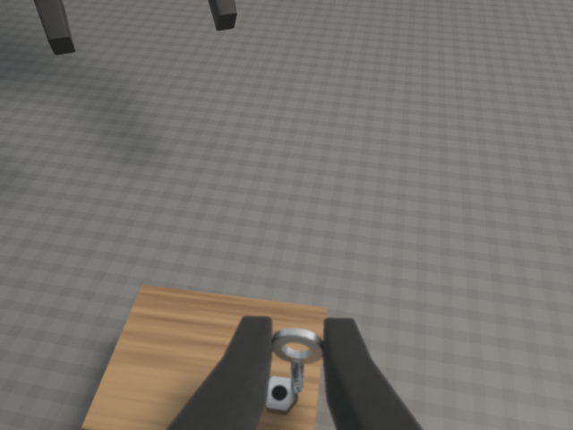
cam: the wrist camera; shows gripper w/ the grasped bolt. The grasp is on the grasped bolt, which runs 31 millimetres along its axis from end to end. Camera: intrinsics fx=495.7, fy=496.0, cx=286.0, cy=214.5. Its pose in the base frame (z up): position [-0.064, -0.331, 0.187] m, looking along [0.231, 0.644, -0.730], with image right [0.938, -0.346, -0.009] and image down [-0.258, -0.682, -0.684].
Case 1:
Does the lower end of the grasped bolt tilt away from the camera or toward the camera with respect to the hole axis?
Toward

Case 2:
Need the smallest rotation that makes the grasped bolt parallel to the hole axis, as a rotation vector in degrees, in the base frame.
[2, -1, 0]

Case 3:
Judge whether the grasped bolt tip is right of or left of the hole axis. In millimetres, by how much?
Right, 5.4 mm

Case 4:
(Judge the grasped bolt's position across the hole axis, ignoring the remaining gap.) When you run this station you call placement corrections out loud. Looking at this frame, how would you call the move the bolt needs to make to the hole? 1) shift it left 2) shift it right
1

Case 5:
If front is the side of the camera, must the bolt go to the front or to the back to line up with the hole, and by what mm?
To the front, 0.9 mm.

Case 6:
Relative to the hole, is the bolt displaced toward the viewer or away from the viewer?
Away from the viewer

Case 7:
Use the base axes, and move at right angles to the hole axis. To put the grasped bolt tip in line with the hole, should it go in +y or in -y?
+y

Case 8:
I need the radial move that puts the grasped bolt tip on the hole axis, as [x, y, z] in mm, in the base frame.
[-5.4, 1.0, 0.0]

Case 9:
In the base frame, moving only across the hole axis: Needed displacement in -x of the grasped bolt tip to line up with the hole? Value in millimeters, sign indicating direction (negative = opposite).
5.4
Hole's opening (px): (279, 392)
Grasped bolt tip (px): (297, 387)
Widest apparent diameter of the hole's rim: 16 px
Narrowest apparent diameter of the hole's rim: 16 px
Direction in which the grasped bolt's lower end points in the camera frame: [0.01, 0.71, 0.70]
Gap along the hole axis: 1.7 mm
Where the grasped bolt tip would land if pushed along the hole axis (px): (297, 389)
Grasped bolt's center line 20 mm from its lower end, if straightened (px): (297, 356)
